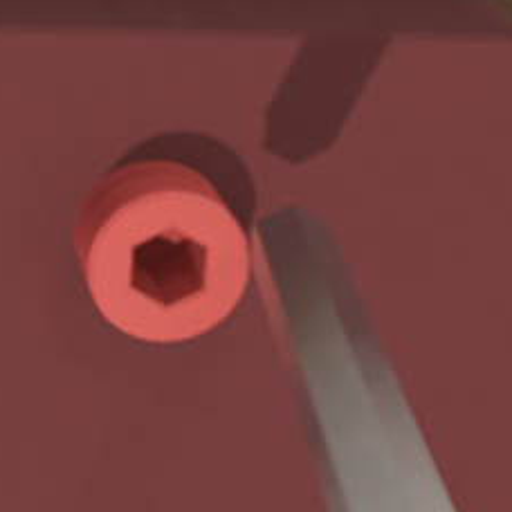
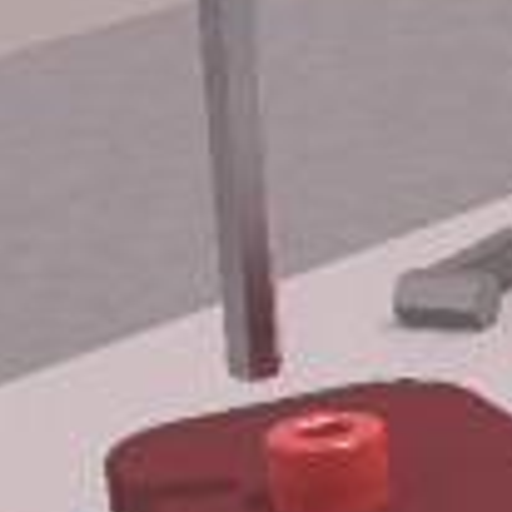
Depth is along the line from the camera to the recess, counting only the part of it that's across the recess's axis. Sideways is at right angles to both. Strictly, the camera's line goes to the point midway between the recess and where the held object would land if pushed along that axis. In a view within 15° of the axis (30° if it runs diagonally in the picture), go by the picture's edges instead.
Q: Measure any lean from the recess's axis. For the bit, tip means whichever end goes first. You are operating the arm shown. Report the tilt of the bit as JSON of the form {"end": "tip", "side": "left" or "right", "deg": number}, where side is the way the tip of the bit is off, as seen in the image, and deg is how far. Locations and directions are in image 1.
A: {"end": "tip", "side": "right", "deg": 6}
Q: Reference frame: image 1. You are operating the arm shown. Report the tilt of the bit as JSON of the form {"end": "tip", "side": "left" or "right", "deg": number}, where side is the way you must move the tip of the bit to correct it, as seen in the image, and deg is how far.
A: {"end": "tip", "side": "left", "deg": 6}
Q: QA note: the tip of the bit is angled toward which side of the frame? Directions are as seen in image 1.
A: Right
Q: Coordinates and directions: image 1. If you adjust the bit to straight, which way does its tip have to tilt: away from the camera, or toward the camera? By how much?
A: Toward the camera, 4 degrees
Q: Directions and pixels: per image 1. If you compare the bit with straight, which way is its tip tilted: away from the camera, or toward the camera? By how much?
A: Away from the camera, 4 degrees
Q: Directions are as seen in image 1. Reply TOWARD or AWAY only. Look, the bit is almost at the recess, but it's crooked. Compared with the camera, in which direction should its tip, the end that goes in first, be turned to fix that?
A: TOWARD
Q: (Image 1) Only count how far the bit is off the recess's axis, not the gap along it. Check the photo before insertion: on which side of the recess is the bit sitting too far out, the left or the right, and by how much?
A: The right, 8.4 mm
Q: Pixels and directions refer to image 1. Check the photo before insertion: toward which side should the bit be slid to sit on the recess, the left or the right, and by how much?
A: The left, 8.4 mm
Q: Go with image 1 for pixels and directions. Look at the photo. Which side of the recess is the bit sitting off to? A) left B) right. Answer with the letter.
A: B
